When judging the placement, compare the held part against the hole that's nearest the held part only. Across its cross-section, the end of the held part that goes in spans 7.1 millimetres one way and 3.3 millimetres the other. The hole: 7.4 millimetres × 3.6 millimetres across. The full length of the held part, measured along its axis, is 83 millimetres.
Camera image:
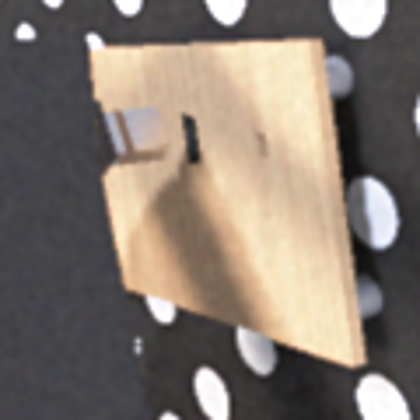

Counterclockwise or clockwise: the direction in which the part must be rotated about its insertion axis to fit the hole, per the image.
clockwise
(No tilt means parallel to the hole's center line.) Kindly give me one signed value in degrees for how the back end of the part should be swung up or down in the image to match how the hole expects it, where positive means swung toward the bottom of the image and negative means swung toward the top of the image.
+6.6°
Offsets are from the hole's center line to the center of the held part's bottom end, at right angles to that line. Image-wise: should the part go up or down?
Down
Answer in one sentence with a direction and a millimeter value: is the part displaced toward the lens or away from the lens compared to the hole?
It is displaced 5.0 mm toward the lens.
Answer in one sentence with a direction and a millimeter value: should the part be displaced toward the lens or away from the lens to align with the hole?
It should be displaced 5.0 mm away from the lens.
